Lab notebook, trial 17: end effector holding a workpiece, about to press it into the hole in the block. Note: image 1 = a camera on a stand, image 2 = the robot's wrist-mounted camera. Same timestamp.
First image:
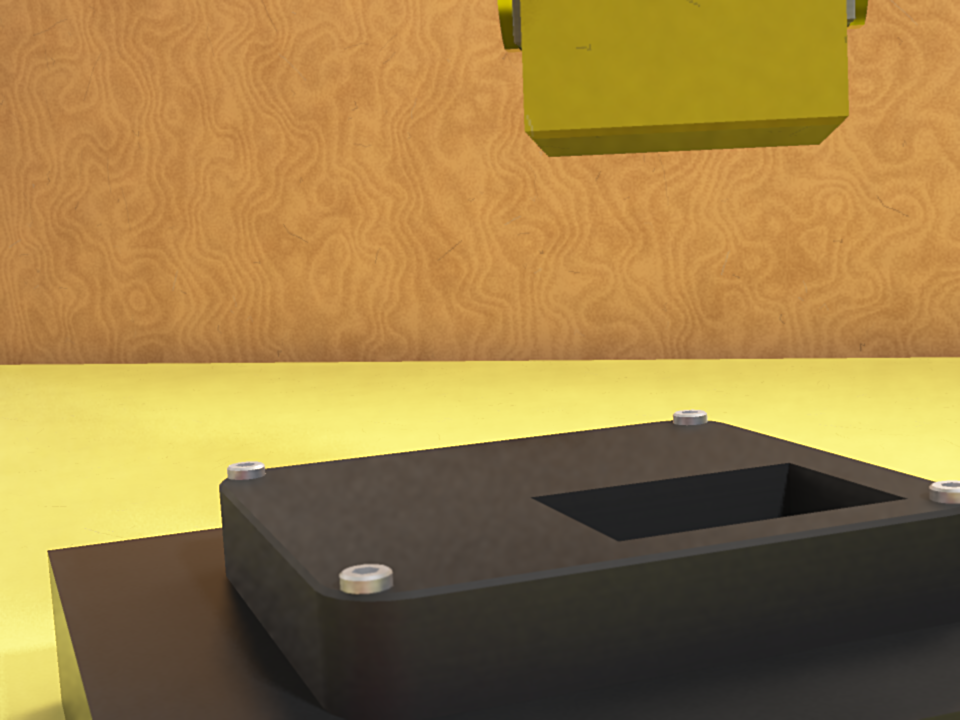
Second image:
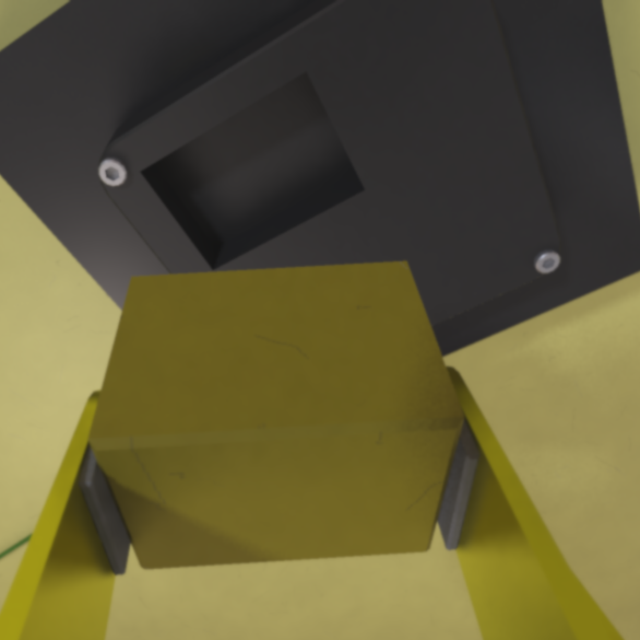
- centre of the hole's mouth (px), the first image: (712, 498)
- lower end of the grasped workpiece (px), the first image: (683, 142)
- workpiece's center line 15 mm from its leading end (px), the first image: (680, 39)
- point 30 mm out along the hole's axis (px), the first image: (704, 292)
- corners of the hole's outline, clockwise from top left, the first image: (530, 497), (789, 462), (908, 498), (618, 541)
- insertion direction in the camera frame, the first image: [0.06, 0.99, 0.12]
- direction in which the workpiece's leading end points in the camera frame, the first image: [0.03, 1.00, 0.04]
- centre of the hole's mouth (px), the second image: (254, 181)
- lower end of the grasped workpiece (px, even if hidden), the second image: (273, 336)
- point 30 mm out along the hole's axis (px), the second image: (257, 238)
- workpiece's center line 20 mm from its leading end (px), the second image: (278, 423)
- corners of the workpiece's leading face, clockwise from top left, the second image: (139, 277), (398, 262), (384, 385), (169, 397)
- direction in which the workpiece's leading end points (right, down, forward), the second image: [-0.05, -0.65, 0.76]
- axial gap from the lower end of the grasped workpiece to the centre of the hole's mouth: 51.7 mm
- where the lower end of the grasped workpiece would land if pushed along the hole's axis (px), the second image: (265, 213)
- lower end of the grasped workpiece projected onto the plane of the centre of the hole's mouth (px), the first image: (697, 486)
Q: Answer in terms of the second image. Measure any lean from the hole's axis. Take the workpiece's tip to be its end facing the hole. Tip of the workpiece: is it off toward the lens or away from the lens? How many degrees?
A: Toward the lens, 5°
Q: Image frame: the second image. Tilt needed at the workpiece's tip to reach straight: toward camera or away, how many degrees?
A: Away, 5°
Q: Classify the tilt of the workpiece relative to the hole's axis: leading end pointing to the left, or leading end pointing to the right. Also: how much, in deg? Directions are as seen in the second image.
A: 1° right
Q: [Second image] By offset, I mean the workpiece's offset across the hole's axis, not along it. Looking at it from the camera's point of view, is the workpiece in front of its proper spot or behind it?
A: behind
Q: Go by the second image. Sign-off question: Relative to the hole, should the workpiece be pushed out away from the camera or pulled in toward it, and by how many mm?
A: In toward the camera, 8.5 mm
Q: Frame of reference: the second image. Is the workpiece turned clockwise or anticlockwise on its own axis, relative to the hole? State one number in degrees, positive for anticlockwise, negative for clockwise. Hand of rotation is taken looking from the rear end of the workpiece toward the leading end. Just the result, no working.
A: -27
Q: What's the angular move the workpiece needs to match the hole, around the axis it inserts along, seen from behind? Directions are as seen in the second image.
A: 27 degrees counterclockwise
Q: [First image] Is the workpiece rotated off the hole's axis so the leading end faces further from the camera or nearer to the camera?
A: nearer
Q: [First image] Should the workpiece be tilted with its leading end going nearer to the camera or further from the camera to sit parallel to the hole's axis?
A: further
